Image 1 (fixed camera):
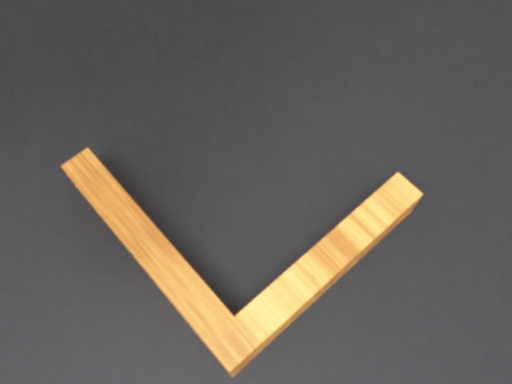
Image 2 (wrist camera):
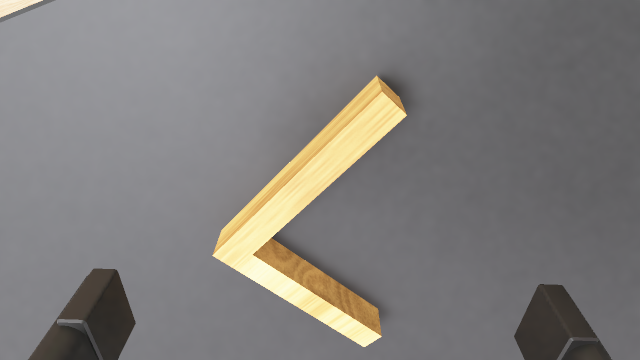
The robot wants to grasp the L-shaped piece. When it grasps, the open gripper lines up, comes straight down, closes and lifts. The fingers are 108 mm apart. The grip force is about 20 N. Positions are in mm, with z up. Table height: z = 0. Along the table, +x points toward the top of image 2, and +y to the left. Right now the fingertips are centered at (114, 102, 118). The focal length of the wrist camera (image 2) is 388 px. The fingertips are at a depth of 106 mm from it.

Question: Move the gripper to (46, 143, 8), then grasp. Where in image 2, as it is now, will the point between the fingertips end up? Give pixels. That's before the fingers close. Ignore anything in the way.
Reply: (258, 233)

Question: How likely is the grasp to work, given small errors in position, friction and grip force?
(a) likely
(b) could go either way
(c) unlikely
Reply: a

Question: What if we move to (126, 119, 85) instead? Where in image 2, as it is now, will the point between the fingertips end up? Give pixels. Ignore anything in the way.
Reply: (274, 197)

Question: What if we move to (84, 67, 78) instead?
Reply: (412, 276)

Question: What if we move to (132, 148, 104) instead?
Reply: (161, 218)

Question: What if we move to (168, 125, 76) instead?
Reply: (248, 62)

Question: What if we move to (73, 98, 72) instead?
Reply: (334, 281)
